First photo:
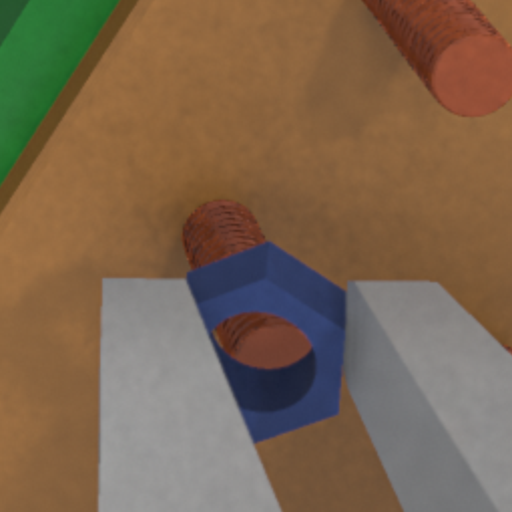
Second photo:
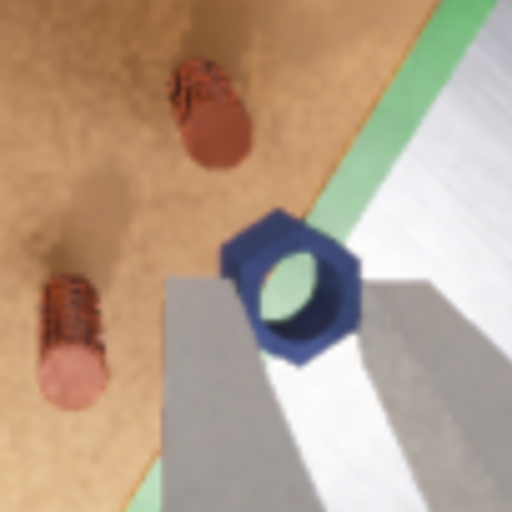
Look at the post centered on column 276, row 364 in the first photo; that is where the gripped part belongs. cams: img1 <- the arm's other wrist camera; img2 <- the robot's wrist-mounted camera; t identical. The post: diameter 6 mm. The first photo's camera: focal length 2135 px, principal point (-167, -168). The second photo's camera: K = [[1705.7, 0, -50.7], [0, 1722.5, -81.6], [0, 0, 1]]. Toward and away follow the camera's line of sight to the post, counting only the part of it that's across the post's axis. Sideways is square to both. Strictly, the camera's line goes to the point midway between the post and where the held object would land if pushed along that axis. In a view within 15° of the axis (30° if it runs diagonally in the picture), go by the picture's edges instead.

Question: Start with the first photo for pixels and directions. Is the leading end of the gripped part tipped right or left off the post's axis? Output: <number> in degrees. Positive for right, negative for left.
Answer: 14
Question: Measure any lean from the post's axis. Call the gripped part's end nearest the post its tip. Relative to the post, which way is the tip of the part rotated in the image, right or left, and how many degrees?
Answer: Right, 14 degrees
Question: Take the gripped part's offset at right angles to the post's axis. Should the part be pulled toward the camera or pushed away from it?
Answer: pushed
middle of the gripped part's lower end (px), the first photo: (263, 320)
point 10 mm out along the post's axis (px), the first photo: (313, 447)
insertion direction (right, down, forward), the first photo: [-0.03, -0.28, 0.96]
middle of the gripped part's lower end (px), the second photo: (274, 276)
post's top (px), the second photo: (219, 136)
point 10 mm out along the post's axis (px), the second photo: (232, 168)
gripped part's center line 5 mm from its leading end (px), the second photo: (301, 297)
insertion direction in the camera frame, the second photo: [0.06, -0.11, 0.99]
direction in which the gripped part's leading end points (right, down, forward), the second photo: [-0.21, -0.10, 0.97]
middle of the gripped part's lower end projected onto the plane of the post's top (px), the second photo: (259, 240)
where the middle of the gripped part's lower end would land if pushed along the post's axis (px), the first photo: (232, 248)
